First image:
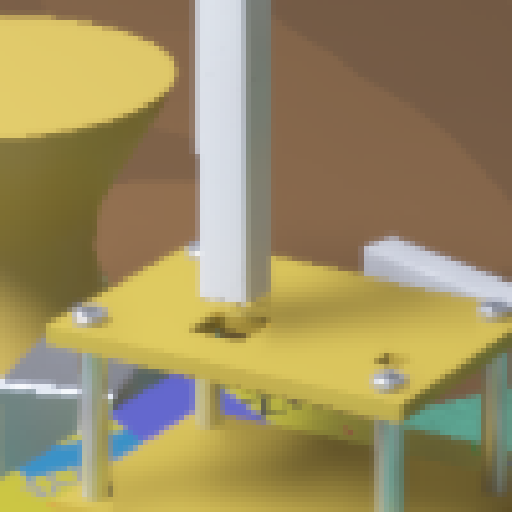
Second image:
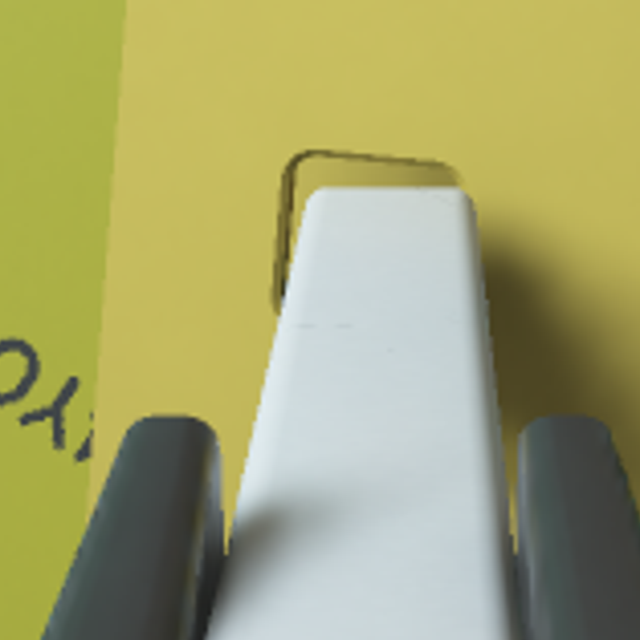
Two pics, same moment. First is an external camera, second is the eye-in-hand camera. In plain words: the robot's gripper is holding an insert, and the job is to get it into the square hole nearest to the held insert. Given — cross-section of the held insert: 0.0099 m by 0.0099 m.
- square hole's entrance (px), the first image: (230, 325)
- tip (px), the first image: (236, 294)
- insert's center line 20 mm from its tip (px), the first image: (235, 181)
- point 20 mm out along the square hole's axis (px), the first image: (227, 215)
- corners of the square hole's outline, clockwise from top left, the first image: (189, 329), (221, 310), (271, 320), (239, 340)
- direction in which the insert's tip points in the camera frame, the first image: [-0.01, 0.95, 0.31]
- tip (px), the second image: (390, 271)
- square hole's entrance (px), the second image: (369, 247)
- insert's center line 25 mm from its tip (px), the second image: (385, 365)
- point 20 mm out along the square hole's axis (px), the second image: (335, 322)
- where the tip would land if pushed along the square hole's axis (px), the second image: (397, 253)
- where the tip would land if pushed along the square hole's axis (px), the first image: (236, 322)
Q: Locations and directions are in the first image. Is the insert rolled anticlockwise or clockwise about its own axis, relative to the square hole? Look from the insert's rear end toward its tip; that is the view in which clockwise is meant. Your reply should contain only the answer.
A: anticlockwise
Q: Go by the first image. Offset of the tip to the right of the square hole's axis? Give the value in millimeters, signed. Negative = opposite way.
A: 1.1
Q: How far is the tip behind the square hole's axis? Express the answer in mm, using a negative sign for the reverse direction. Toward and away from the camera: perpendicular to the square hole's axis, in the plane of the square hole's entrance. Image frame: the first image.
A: 1.3
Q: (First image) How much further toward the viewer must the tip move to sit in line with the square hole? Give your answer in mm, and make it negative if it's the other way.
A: 1.3
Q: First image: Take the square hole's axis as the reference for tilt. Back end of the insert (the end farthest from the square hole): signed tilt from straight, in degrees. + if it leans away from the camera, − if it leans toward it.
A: 4°
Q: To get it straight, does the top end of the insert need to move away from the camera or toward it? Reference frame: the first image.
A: Toward
